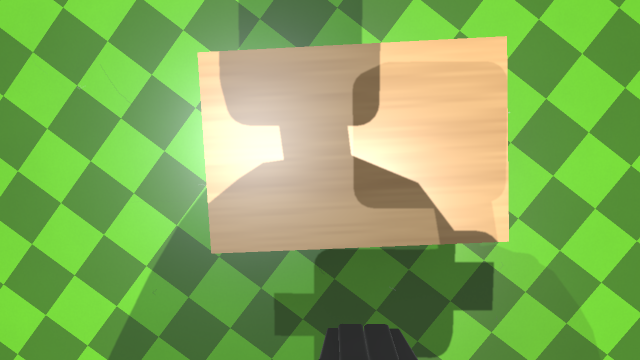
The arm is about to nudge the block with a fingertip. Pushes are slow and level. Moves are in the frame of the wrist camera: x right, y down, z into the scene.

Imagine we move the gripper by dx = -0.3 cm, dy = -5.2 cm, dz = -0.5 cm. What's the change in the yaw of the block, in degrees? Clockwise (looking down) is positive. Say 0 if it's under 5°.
0
